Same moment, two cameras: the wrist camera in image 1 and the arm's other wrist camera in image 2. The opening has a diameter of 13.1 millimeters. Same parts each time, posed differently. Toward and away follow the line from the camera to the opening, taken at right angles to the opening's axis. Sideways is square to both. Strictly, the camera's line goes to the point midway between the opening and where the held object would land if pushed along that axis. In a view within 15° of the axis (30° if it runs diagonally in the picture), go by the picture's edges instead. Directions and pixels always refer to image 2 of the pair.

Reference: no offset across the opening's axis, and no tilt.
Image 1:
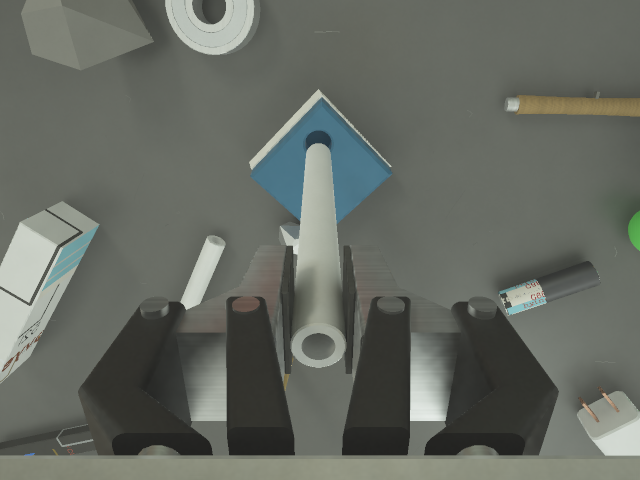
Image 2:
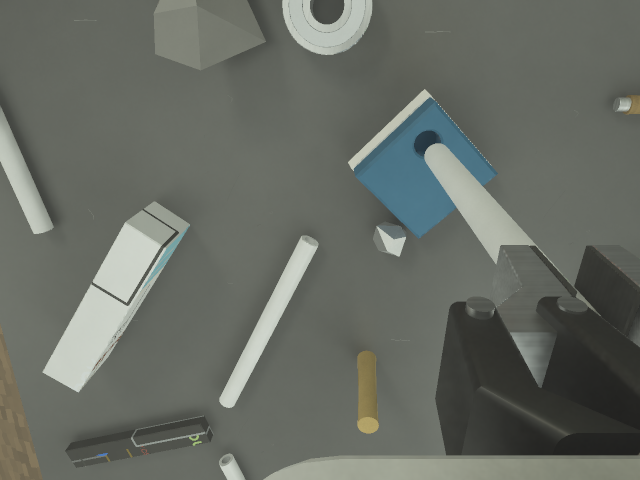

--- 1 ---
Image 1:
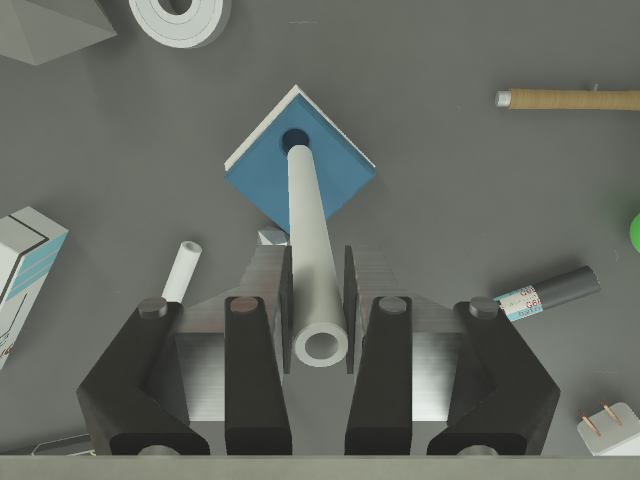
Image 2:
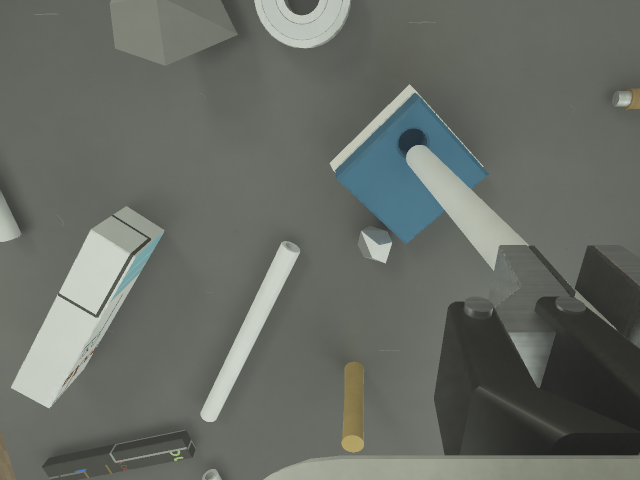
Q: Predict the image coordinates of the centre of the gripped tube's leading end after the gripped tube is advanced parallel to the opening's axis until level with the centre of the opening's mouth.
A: (416, 154)
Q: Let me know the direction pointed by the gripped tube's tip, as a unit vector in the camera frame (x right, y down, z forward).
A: [-0.07, -0.46, 0.89]
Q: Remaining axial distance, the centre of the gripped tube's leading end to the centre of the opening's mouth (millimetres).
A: 4 mm

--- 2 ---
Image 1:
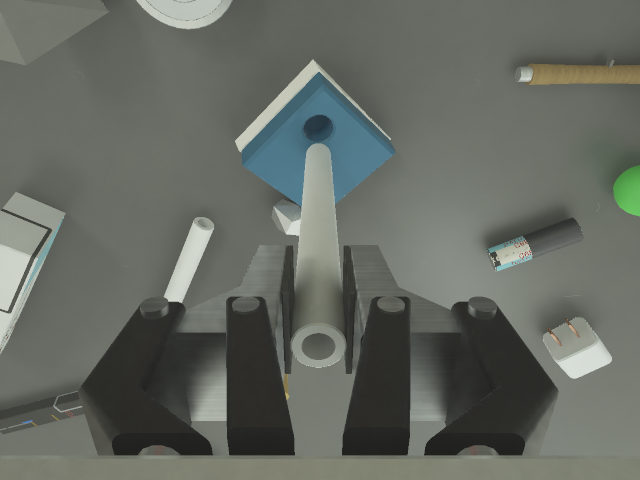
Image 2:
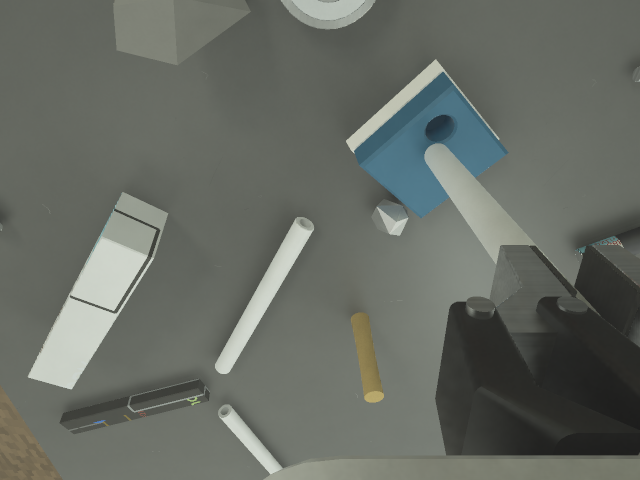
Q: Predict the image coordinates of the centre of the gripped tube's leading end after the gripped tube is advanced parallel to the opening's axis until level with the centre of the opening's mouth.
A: (434, 152)
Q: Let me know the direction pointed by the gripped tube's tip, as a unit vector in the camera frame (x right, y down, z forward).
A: [0.00, -0.46, 0.89]
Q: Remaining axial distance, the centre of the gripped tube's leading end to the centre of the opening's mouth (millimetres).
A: 3 mm
